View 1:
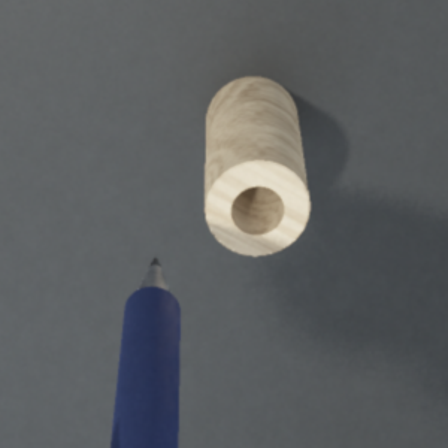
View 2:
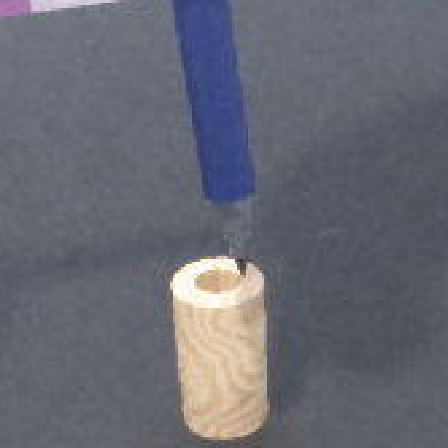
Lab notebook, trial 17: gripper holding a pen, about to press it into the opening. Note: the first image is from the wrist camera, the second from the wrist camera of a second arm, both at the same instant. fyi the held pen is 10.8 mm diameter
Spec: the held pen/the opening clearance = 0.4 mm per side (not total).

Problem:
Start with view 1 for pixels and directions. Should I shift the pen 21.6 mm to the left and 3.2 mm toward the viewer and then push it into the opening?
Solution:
Not yet. That move goes the wrong way. Swing the pen's back end 5 deg away from the viewer, pivoting on its leading end. Move the pen 21.6 mm to the right and 3.2 mm toward the viewer. Then guide it straight in.
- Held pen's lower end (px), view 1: (155, 260)
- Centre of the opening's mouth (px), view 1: (257, 211)
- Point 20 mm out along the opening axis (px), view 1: (261, 263)
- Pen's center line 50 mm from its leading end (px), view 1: (147, 403)
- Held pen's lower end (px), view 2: (243, 275)
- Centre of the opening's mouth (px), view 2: (217, 280)
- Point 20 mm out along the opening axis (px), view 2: (213, 207)
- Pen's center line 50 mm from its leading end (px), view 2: (208, 52)
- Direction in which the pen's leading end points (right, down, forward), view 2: [0.10, 0.86, 0.51]
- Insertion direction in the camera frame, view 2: [0.00, 0.86, 0.50]
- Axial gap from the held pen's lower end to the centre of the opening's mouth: 14.0 mm
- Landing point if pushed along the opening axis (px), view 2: (245, 328)
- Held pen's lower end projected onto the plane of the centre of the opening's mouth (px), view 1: (158, 224)
